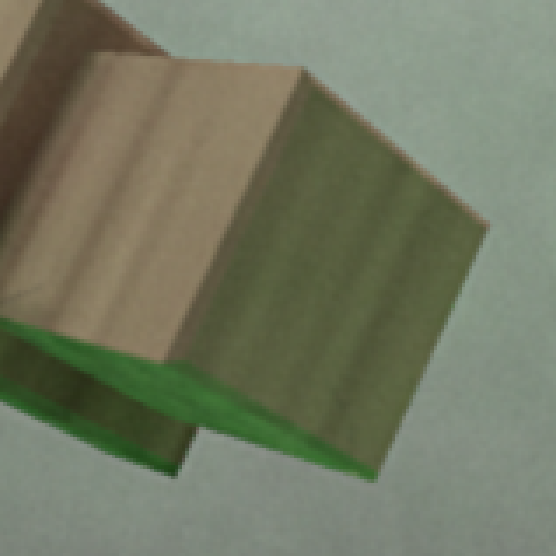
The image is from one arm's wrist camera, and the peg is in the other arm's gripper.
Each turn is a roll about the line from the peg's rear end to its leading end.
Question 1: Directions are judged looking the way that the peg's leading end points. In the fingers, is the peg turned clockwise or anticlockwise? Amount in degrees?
anticlockwise, 19.8°

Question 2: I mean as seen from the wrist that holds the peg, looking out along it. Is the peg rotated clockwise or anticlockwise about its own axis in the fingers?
anticlockwise

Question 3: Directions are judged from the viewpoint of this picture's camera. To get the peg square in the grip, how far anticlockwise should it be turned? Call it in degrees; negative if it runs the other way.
19.8
